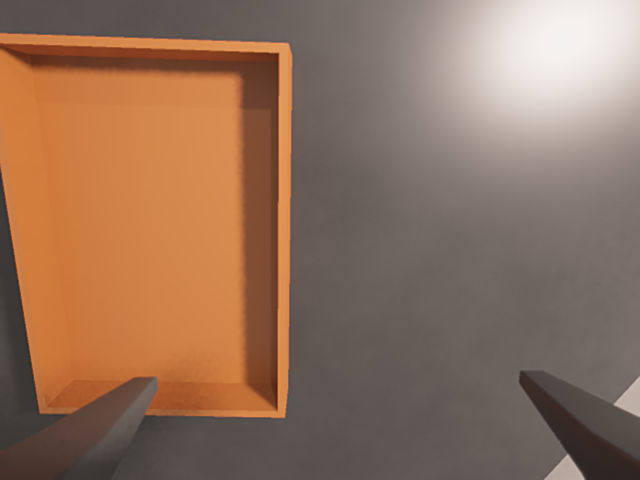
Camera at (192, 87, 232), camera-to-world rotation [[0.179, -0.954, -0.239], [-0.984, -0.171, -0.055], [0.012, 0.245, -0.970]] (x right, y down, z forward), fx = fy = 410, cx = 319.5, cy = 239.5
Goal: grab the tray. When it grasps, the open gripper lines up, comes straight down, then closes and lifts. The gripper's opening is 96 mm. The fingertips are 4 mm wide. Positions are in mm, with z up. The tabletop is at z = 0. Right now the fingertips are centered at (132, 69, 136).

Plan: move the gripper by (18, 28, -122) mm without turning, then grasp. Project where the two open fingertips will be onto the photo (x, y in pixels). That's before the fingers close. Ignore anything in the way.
(192, 212) and (370, 210)

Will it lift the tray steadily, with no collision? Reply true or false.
true
